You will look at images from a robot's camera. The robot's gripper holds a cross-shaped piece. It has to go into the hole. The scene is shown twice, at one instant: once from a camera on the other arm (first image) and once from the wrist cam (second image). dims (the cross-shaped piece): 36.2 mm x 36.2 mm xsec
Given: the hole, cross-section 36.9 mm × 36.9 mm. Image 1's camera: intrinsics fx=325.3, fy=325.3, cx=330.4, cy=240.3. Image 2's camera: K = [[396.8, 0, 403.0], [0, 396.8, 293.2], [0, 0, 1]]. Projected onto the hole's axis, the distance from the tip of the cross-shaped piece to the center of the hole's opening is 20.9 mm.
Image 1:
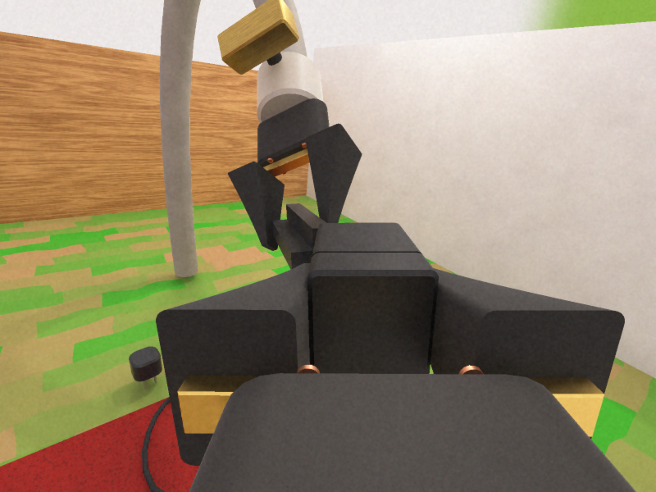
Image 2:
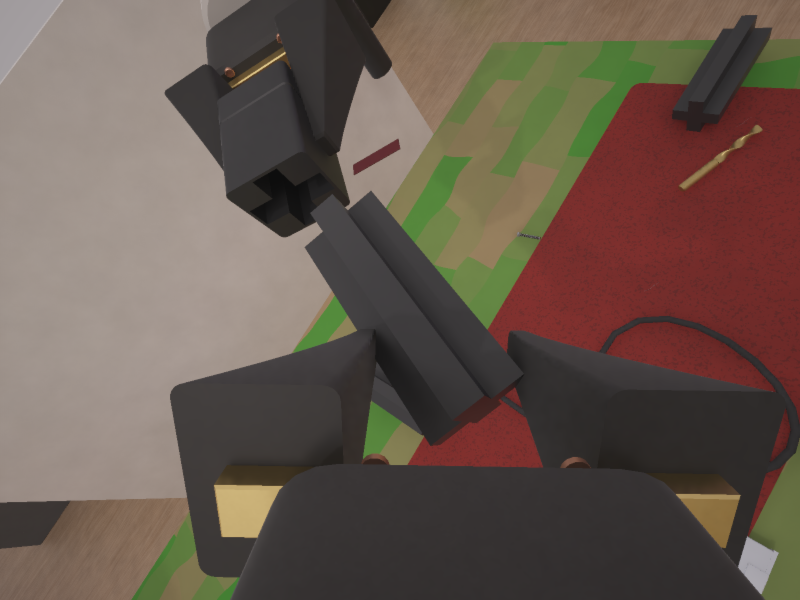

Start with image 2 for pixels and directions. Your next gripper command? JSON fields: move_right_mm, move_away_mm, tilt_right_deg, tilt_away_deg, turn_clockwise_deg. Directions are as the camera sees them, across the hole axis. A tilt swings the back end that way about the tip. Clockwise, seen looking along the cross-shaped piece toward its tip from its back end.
{"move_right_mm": -19.1, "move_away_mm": 2.3, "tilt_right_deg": -16, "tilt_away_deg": 6, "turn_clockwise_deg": -1}
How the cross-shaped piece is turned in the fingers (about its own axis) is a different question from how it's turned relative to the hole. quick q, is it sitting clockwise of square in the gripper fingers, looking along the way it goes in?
no
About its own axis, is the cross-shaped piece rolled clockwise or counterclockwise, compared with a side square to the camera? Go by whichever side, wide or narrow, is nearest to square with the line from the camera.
counterclockwise
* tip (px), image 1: (323, 259)
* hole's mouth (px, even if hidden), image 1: (358, 261)
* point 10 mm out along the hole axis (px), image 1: (357, 255)
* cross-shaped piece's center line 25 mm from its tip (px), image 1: (313, 247)
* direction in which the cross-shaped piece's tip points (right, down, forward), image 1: [0.28, 0.25, -0.93]
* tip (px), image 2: (344, 225)
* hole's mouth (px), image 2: (292, 199)
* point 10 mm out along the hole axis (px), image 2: (295, 217)
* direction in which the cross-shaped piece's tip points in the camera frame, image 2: [-0.53, -0.71, 0.46]
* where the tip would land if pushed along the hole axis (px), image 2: (334, 188)
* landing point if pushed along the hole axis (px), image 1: (321, 273)
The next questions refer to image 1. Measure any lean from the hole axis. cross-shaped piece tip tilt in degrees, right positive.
17
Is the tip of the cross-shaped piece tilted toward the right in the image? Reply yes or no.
yes
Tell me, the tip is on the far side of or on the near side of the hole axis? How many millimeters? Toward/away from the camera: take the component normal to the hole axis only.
5.5 mm to the far side
